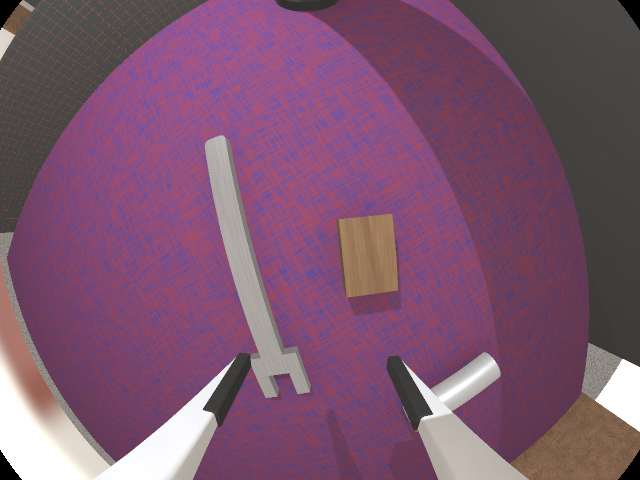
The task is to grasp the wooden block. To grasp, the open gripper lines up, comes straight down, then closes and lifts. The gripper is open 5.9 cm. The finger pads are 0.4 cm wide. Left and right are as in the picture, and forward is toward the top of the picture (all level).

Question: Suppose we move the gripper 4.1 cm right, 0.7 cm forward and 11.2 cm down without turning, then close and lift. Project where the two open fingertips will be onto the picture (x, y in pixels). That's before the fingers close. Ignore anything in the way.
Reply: [333, 284] and [398, 284]

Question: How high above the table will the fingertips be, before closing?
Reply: 1.4 cm

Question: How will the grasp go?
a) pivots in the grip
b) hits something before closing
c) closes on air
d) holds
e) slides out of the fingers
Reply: d

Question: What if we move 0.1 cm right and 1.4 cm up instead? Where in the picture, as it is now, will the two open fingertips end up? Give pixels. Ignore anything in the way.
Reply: [244, 377] and [398, 379]

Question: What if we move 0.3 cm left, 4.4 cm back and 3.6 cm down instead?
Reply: [268, 386] and [360, 389]

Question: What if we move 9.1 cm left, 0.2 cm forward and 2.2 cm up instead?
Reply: [82, 340] and [162, 372]

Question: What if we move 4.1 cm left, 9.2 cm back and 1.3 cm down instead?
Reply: [218, 447] and [302, 459]
